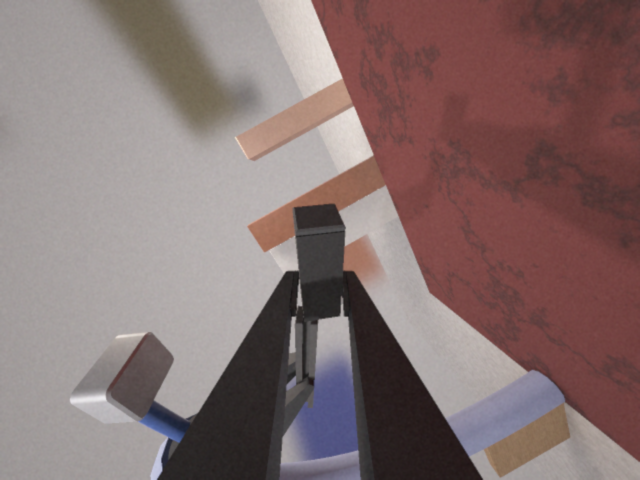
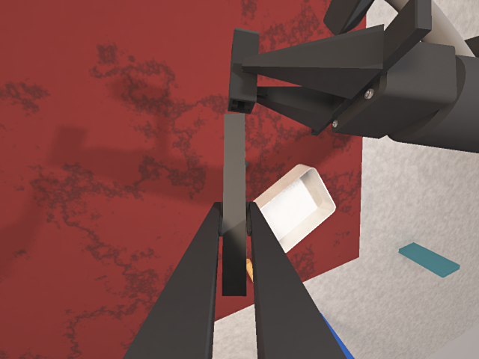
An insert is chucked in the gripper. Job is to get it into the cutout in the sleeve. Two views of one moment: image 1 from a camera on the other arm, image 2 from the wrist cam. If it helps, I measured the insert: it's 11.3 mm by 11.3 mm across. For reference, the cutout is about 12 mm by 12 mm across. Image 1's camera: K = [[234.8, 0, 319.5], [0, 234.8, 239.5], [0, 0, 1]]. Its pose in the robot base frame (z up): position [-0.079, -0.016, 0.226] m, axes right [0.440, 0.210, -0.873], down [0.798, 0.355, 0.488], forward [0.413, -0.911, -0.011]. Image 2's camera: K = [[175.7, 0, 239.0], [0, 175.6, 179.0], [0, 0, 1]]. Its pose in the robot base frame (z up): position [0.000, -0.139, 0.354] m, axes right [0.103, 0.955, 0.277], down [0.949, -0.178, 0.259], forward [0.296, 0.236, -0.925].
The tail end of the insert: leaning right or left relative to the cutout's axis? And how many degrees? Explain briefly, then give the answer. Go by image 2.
Tip at (235, 118)
50 mm back along its center line: (235, 204)
If it were straight, that would be at (230, 204)
The difference has a component of 5.1 px right
At about 1.86 px/mm, that's 5.1 / 1.86 = 2.7 mm
Its tail end leans asin(2.7 / 50) = 3° that way, so its tip points left
Answer: right, 3°
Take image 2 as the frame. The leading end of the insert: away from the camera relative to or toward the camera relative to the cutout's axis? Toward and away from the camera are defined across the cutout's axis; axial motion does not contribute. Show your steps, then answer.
Image 2: tip at (235, 118), cutout at (241, 106)
Image 1: tip at (307, 314), cutout at (319, 304)
Let g be the gap along the axis, d the offset away from image 2's camera, and s the offset to the right in image 2
s ≈ -3.1 mm
In image 2 it looks 6.7 mm out along the axis: 0.86 g + 0.51 d + 0.01 s = 6.7
In image 1 it looks -6.2 mm across the axis (right is positive): 1.0 d + 0.02 s = -6.2
Solving: g = 11.5 mm, d = -6.1 mm
Answer: toward
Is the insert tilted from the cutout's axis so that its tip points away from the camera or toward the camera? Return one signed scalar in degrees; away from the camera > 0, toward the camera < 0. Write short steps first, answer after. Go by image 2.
If it were straight, the insert would be seen about 63° from end-on
It's seen about 60° from end-on
Its tail end leans 63 - 60 = 3° toward the camera, so its tip points away from the camera
Answer: 3
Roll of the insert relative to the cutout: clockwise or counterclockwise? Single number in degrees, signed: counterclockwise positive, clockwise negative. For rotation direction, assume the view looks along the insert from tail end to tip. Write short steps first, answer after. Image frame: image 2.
Across its tip, its midline runs from (225, 119) to (244, 118)
Matched to the cutout, that would run from (225, 117) to (244, 119)
So it's rolled about 12° counterclockwise
Answer: 12
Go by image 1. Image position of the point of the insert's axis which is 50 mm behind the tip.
(306, 368)
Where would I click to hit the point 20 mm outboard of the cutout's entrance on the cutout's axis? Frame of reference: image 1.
(320, 329)
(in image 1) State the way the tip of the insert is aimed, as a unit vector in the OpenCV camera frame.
[0.04, -0.83, -0.55]
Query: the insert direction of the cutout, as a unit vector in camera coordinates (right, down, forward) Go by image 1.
[-0.02, -0.80, -0.60]
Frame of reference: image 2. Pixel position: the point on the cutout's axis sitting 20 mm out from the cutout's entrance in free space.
(239, 137)
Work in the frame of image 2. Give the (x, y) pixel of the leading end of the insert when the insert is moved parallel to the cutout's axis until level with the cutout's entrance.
(236, 100)
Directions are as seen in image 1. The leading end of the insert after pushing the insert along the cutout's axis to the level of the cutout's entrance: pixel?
(306, 299)
